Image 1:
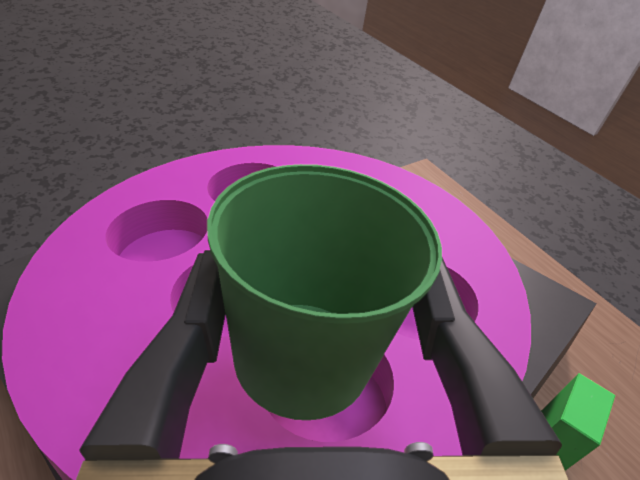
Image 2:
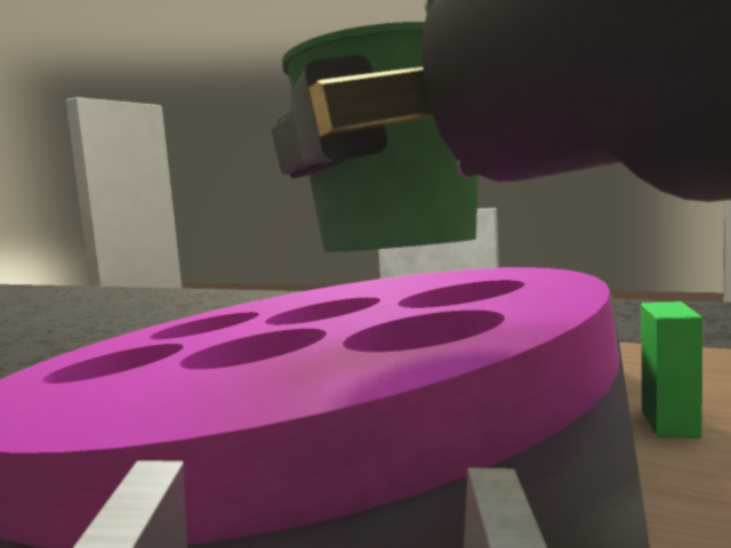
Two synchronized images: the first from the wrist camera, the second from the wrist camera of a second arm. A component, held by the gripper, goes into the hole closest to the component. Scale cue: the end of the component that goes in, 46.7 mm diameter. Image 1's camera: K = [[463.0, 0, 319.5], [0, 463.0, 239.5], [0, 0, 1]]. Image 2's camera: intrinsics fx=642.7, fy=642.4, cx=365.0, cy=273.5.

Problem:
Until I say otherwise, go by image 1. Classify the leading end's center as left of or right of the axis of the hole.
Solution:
Left

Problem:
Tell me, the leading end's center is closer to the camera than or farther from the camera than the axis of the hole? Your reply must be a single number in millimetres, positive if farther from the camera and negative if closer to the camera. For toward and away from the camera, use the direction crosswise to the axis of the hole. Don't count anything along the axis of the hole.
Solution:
-12.8

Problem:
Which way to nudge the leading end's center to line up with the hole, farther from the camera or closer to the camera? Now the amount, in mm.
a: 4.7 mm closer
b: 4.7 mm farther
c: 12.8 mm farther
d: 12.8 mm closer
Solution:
c

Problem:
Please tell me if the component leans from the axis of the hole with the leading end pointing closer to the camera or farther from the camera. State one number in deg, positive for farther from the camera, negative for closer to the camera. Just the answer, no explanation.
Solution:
0

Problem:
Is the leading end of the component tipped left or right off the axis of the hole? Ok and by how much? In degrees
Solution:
6 deg left

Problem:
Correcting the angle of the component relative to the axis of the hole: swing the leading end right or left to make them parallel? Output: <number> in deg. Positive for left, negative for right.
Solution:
-6

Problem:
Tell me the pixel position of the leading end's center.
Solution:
(302, 356)

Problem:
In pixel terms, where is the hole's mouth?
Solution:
(326, 376)

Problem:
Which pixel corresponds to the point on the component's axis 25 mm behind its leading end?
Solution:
(311, 308)

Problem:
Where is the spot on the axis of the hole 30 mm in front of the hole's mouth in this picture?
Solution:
(330, 328)

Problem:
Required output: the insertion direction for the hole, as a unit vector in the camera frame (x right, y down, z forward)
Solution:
[-0.04, 0.77, 0.64]

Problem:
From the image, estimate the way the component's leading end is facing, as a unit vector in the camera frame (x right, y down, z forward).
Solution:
[-0.14, 0.76, 0.64]

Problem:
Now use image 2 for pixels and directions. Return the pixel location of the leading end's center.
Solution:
(399, 245)

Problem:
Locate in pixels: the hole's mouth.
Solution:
(422, 329)

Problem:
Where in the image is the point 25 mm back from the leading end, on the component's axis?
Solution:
(392, 163)

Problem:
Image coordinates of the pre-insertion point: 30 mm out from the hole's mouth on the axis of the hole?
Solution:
(407, 241)

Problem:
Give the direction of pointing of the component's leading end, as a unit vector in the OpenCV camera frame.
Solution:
[0.08, 0.99, 0.07]

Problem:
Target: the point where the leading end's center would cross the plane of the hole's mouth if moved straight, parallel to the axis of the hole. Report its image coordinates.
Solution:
(416, 340)

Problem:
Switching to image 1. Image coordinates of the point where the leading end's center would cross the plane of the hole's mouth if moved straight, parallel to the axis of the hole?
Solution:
(301, 403)

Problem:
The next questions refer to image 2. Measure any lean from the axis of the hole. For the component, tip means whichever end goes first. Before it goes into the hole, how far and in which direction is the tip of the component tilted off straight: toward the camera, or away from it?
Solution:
2° toward the camera

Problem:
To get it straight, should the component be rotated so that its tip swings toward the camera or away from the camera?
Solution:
Away from the camera
